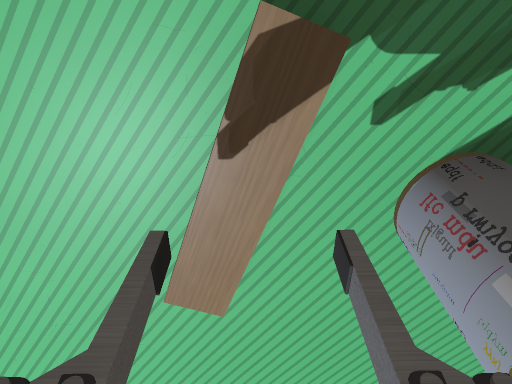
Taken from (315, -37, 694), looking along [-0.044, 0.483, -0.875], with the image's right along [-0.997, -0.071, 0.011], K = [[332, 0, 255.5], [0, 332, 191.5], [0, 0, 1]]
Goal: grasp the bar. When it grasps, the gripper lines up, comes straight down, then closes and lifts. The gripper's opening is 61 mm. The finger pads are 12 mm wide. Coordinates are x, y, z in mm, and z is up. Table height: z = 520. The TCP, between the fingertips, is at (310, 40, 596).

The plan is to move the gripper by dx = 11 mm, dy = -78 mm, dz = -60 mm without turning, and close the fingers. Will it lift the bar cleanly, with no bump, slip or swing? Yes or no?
No
